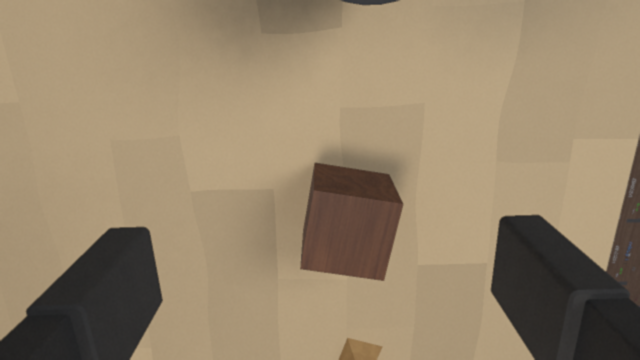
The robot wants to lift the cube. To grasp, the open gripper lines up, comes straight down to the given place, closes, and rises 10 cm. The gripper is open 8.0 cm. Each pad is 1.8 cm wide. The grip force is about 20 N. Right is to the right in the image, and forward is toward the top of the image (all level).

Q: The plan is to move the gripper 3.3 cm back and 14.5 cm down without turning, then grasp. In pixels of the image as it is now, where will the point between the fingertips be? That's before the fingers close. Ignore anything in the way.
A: (321, 181)

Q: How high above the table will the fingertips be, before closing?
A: 2.9 cm

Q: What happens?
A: A finger hits the cube on the way in.
